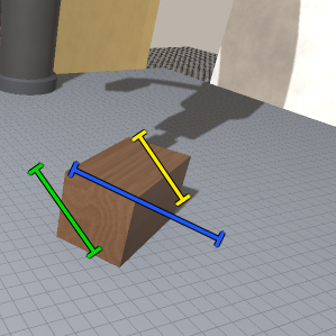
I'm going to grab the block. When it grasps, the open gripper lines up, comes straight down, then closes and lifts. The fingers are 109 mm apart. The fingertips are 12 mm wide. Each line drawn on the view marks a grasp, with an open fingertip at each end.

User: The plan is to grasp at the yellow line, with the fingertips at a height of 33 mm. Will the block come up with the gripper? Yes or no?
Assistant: No
